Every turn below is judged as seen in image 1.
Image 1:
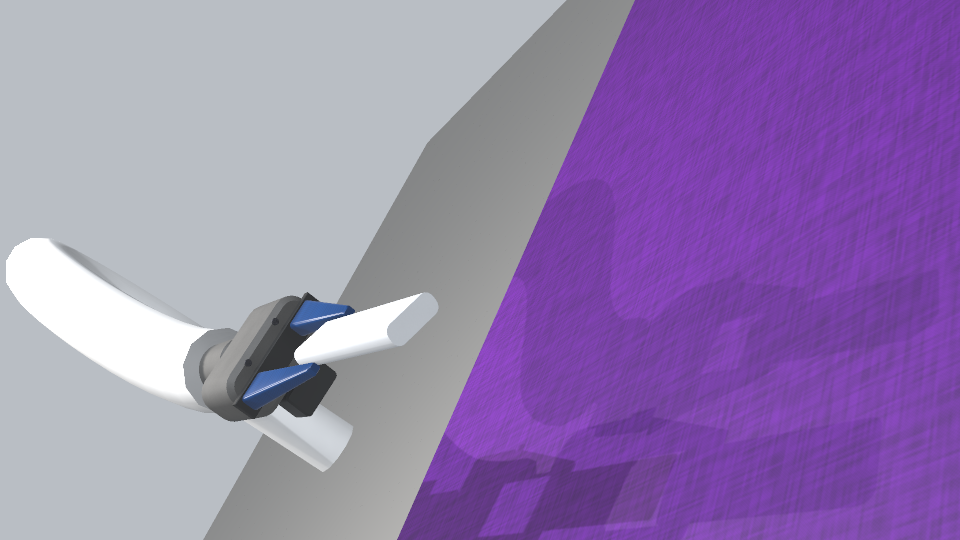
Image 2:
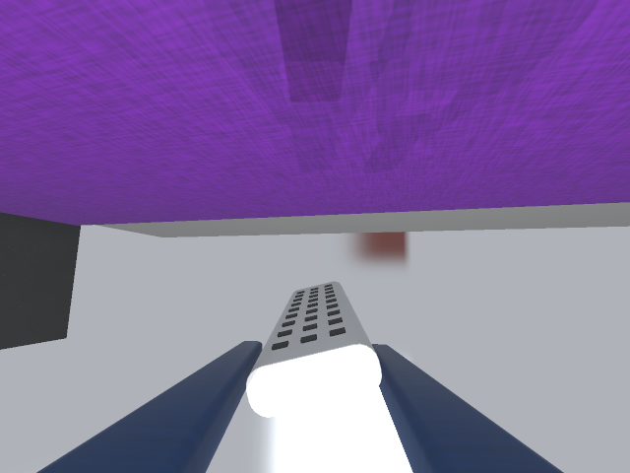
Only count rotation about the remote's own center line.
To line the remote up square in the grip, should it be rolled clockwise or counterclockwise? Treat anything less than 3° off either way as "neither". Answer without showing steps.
counterclockwise
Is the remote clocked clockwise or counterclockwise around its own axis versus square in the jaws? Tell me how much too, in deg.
clockwise, 15°
